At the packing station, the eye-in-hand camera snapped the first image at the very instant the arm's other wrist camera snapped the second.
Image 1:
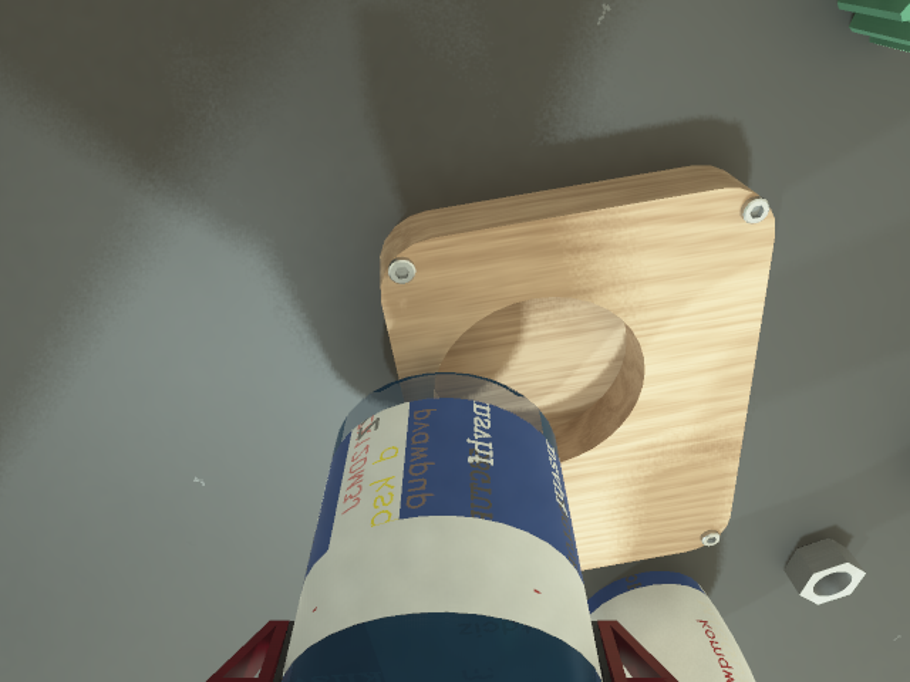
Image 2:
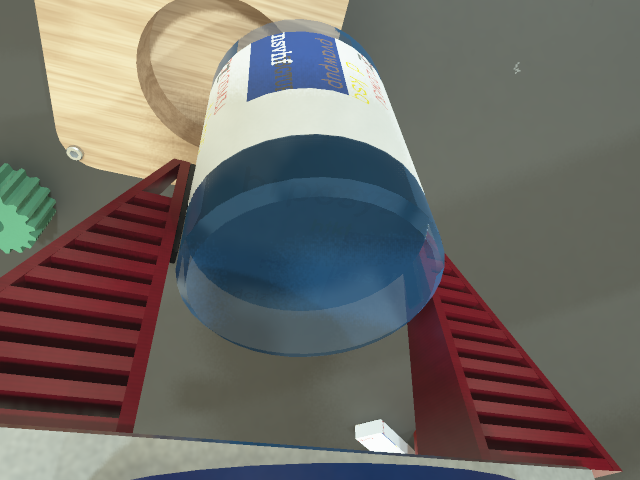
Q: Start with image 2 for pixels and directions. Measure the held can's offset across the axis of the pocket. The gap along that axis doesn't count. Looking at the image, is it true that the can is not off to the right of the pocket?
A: No
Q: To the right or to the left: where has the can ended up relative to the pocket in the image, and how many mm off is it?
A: To the right, 23.1 mm
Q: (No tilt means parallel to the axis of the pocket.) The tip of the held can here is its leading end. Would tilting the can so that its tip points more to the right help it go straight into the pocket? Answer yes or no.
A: yes
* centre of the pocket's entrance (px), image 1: [540, 390]
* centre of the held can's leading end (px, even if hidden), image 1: [446, 455]
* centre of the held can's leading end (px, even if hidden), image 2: [297, 105]
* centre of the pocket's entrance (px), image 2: [220, 83]
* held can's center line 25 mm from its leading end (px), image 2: [301, 155]
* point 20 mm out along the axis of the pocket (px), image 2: [206, 114]
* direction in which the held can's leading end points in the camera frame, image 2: [-0.08, -0.71, 0.70]
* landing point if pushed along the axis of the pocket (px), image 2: [299, 88]
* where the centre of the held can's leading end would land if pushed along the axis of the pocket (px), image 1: [441, 422]
